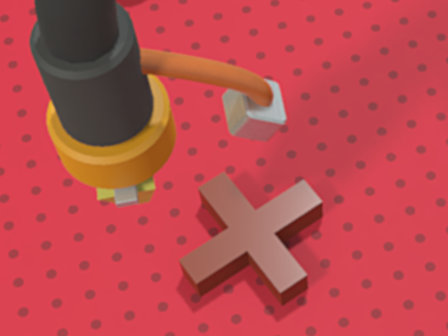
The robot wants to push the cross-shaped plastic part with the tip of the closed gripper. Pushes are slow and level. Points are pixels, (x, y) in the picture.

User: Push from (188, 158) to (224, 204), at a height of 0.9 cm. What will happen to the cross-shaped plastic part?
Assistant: It slides along with almost no turn.
